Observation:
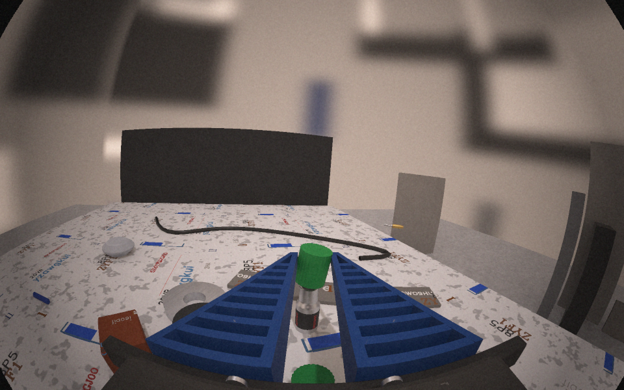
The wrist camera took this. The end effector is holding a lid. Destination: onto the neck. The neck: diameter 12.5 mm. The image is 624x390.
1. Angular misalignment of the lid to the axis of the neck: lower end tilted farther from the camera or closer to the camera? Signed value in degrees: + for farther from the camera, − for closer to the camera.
0
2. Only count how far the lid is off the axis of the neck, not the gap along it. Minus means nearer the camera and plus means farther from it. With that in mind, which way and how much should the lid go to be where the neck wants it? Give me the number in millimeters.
+3 mm
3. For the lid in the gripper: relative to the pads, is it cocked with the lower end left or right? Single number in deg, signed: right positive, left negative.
-12
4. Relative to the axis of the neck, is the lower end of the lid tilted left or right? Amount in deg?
left, 8 degrees
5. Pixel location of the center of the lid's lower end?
(309, 280)
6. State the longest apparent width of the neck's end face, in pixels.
20 px
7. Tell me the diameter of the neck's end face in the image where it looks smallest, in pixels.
10 px
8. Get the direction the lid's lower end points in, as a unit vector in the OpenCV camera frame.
[-0.21, 0.96, 0.17]
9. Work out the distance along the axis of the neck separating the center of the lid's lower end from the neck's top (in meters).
0.006 m
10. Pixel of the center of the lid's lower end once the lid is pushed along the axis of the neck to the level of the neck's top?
(308, 288)
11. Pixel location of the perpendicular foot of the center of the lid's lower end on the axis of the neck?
(310, 278)
